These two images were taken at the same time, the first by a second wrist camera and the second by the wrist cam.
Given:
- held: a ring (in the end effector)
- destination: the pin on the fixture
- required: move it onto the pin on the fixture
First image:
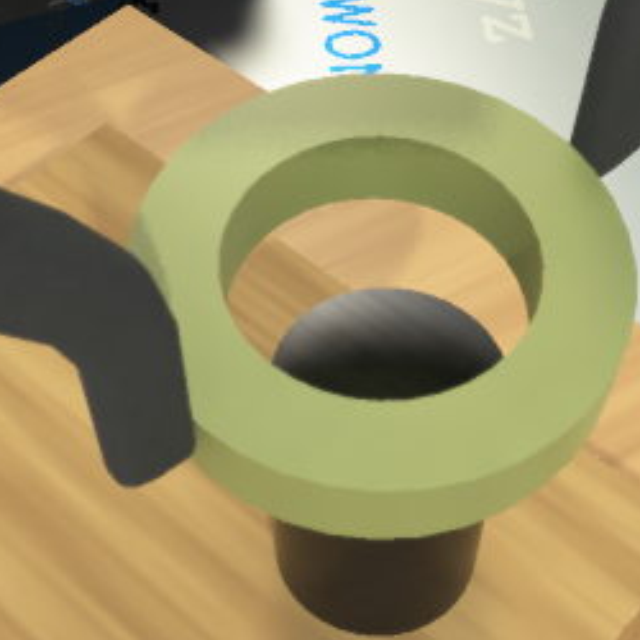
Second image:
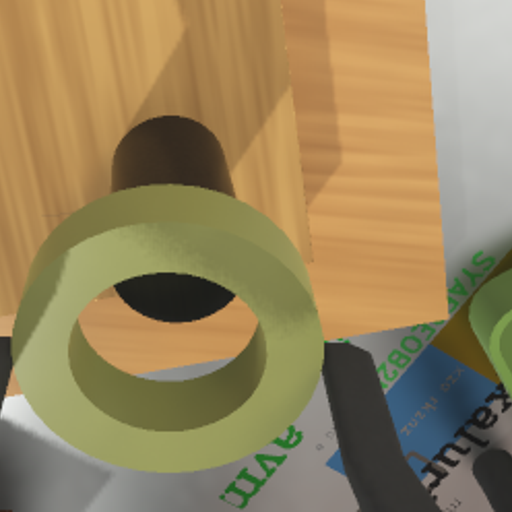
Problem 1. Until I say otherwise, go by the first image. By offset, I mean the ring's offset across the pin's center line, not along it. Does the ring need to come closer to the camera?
No.
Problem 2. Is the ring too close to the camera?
Yes.
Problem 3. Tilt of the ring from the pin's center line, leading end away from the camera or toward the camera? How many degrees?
away, 5°
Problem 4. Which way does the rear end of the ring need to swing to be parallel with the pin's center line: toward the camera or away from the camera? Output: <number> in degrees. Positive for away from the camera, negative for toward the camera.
5
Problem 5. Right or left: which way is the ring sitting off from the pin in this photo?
left
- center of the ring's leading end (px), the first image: (376, 318)
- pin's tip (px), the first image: (390, 379)
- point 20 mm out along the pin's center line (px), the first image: (402, 243)
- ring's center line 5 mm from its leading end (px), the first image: (378, 286)
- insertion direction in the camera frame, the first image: [-0.01, 0.63, 0.78]
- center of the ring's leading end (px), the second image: (168, 308)
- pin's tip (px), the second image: (179, 261)
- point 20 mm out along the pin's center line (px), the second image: (189, 346)
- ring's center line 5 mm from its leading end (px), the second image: (167, 333)
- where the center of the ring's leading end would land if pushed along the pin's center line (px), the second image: (164, 262)
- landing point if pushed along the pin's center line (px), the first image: (370, 393)
